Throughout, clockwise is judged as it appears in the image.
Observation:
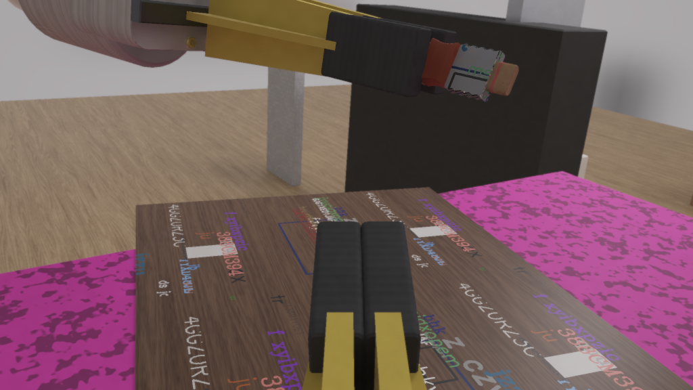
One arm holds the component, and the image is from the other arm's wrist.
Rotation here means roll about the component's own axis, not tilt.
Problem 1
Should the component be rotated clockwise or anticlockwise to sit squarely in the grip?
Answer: anticlockwise
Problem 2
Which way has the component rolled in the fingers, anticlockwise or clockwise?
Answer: clockwise
